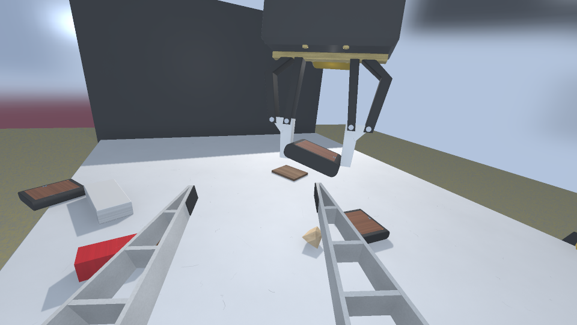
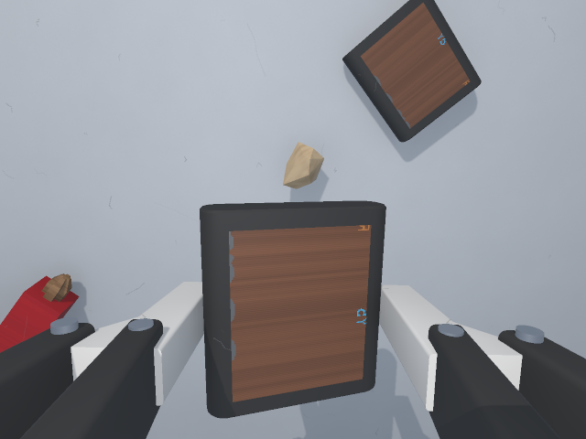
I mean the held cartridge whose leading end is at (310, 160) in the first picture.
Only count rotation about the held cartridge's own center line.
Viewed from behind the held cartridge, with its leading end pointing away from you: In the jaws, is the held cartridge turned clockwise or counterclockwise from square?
counterclockwise
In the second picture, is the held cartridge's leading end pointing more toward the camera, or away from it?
away
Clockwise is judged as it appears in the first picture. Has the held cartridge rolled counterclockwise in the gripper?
no
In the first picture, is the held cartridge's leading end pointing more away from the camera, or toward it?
toward
